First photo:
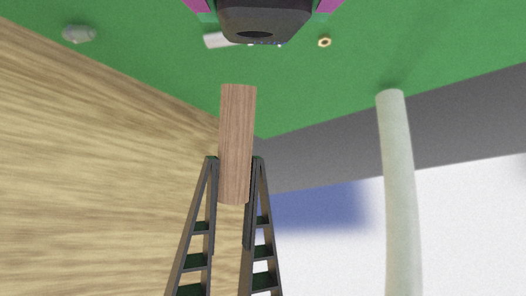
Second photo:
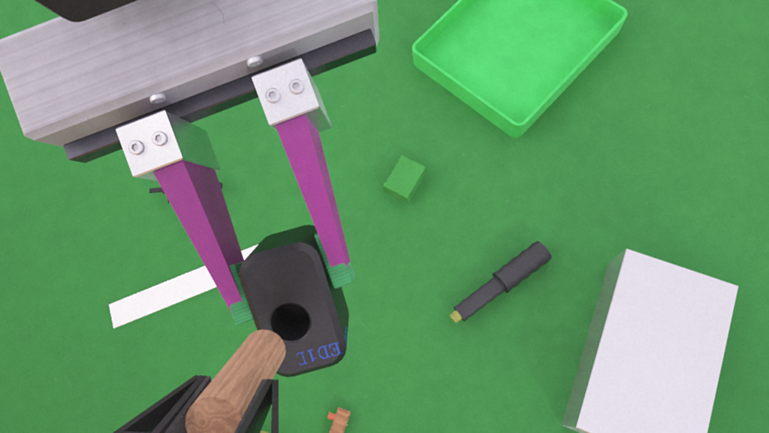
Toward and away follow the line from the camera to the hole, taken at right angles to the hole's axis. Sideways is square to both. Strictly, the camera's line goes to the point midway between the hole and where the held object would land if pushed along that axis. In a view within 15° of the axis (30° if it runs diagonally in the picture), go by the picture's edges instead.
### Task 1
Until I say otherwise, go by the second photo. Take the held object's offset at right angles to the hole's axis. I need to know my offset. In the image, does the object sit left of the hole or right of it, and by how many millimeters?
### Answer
Left of it, 4 mm
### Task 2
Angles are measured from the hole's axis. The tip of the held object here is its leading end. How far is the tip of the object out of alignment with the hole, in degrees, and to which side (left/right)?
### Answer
5 degrees, right
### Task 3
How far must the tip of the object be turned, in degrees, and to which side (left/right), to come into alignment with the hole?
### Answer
5 degrees, left
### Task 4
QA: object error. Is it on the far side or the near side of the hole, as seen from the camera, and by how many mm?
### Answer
Far side, 4 mm
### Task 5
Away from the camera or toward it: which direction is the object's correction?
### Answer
Toward the camera.
